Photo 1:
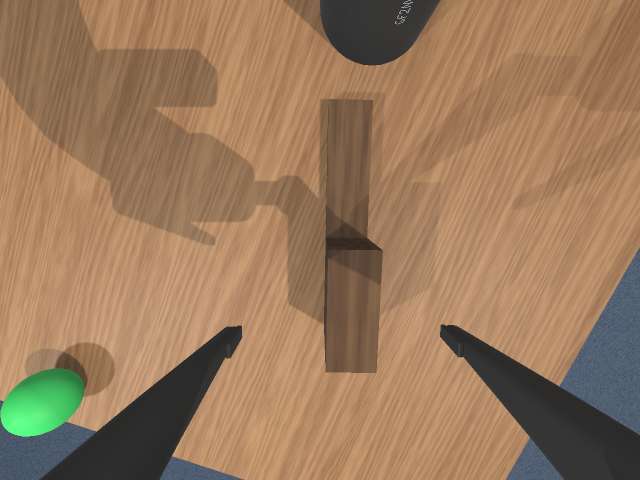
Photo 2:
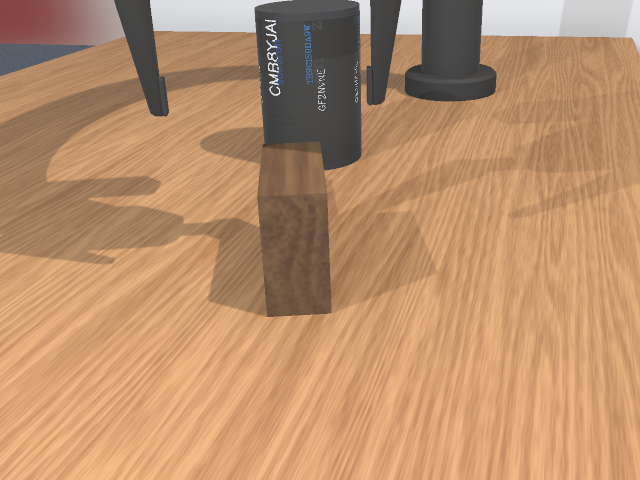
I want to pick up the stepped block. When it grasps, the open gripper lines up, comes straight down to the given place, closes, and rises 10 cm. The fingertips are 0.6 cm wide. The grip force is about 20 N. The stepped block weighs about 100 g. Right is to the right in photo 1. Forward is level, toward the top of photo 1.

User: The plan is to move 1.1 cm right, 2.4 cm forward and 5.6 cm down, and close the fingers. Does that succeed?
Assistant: Yes

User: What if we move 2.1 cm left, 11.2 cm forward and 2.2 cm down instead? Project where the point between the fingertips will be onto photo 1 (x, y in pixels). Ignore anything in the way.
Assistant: (296, 93)

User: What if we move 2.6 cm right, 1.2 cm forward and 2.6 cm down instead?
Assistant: (383, 288)
